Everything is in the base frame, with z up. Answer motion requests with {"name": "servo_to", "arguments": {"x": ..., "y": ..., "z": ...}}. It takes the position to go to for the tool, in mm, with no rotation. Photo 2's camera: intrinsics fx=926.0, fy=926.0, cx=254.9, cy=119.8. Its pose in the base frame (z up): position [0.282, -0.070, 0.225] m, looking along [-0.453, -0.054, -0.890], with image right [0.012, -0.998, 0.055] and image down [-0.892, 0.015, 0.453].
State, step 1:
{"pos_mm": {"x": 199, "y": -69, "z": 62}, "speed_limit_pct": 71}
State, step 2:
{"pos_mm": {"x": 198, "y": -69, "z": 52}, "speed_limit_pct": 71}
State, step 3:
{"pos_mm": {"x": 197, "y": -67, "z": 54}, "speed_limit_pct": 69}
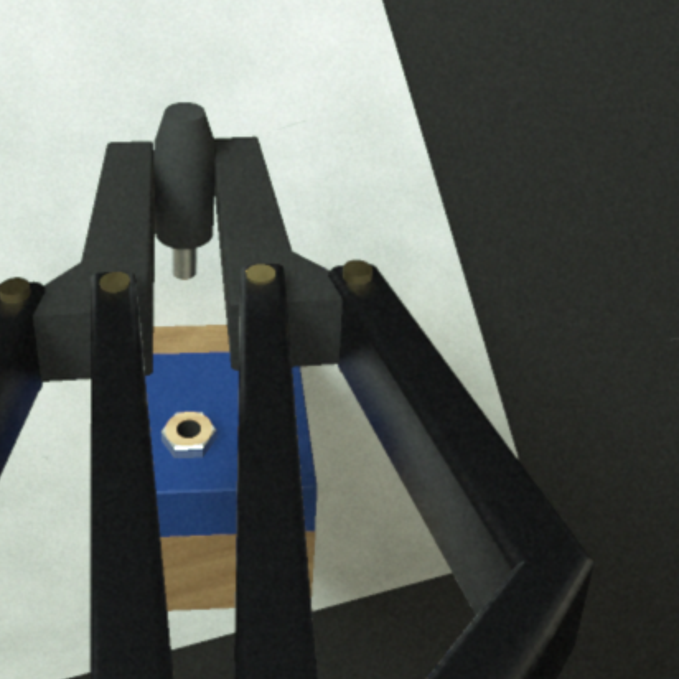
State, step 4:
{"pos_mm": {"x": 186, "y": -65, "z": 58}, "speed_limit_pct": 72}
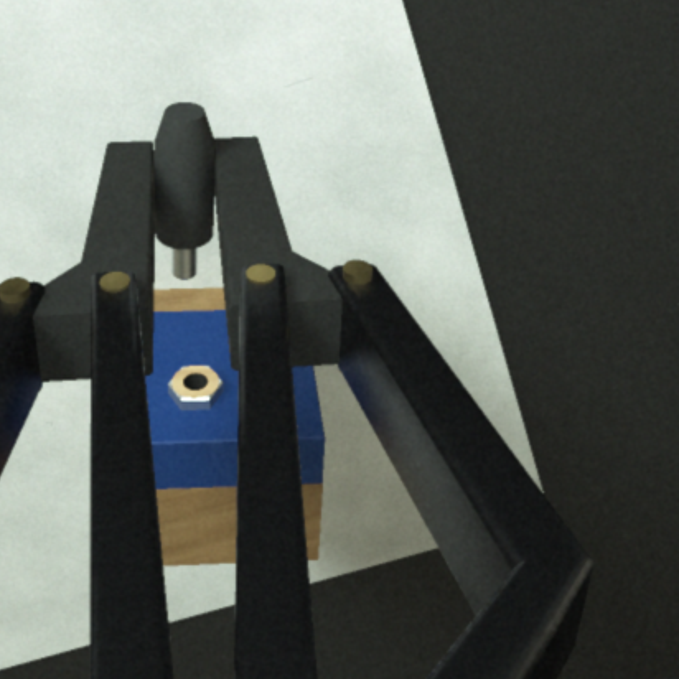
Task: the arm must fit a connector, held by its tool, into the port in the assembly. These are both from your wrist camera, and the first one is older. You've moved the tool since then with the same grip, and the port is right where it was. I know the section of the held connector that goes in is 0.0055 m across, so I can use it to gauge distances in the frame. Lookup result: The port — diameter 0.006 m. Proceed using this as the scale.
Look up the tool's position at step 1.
{"x": 199, "y": -69, "z": 62}

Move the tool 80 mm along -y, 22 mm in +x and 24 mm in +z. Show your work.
Now at {"x": 186, "y": -65, "z": 58}
Move by {"x": 22, "y": -80, "z": 24}
x: 186 + 22 = 208
y: -65 - 80 = -145
z: 58 + 24 = 82
So: {"name": "servo_to", "arguments": {"x": 208, "y": -145, "z": 82}}

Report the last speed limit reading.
72%
